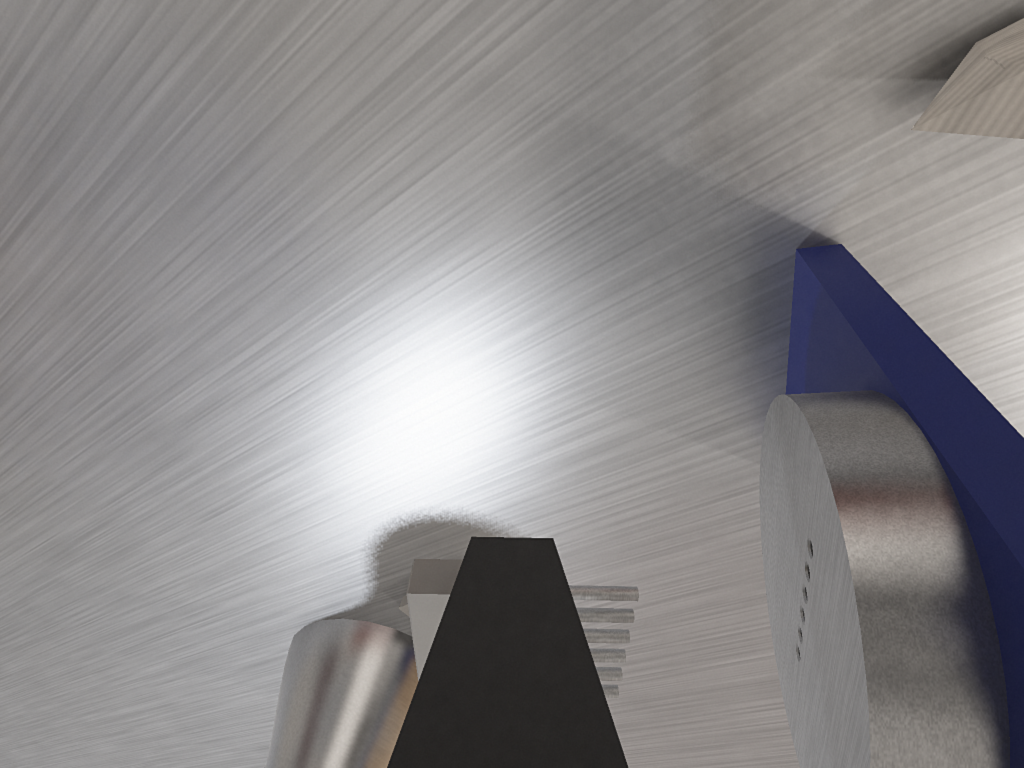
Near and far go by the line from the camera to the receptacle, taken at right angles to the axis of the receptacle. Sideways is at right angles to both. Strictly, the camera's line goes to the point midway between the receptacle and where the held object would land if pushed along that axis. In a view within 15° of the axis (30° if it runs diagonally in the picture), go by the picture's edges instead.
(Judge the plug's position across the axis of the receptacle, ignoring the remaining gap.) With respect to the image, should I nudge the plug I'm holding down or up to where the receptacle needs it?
up

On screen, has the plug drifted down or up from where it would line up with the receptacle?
Down

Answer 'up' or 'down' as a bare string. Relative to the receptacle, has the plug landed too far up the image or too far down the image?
down

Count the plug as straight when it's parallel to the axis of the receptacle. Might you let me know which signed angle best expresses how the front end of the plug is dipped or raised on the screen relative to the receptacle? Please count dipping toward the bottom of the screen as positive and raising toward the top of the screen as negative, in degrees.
-2°

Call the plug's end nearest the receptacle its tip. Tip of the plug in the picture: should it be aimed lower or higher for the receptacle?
lower

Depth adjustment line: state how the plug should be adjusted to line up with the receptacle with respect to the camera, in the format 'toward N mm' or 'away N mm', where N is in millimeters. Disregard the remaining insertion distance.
away 5.5 mm

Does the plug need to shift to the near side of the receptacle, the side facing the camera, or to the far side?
far

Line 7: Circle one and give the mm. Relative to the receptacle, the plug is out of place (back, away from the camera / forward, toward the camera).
Forward, toward the camera, 5.5 mm

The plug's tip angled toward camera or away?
away

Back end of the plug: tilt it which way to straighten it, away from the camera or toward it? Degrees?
Away from the camera, 15°

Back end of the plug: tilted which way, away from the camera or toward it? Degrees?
Toward the camera, 15°
